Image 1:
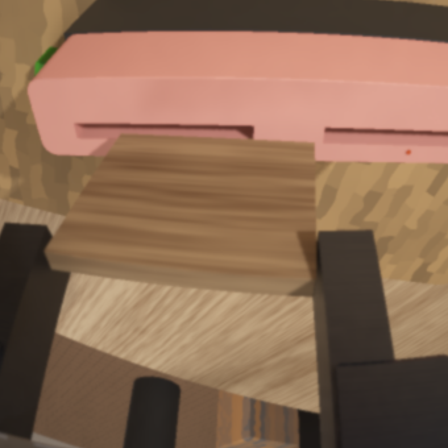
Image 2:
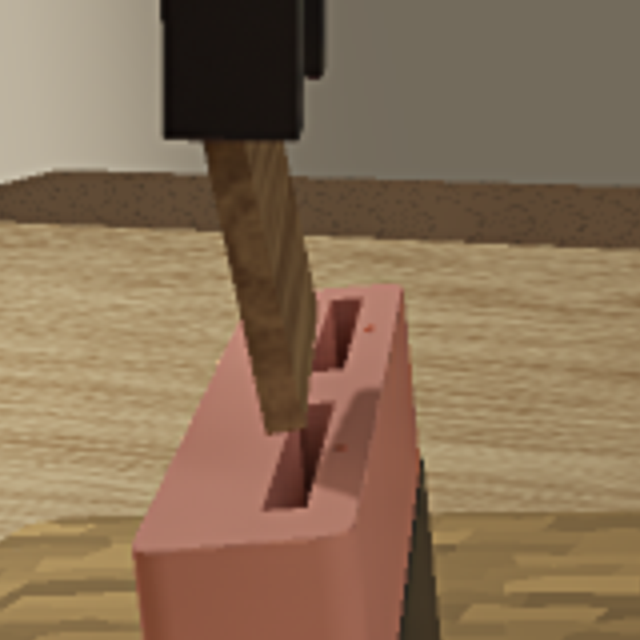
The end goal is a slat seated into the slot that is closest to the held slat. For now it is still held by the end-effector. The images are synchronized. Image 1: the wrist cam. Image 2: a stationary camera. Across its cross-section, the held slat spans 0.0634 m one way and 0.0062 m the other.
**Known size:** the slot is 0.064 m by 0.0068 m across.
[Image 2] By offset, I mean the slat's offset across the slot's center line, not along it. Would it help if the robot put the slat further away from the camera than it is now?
No
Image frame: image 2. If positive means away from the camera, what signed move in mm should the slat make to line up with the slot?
-19.7 mm
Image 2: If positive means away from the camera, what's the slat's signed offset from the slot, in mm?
+19.7 mm
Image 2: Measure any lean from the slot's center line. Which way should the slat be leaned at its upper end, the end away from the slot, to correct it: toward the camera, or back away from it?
Back away from it
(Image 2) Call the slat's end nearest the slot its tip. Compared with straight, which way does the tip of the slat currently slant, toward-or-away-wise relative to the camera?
Away from the camera
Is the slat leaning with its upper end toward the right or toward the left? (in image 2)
Its upper end is leaning toward the left.
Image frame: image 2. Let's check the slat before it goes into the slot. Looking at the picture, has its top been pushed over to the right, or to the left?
Left
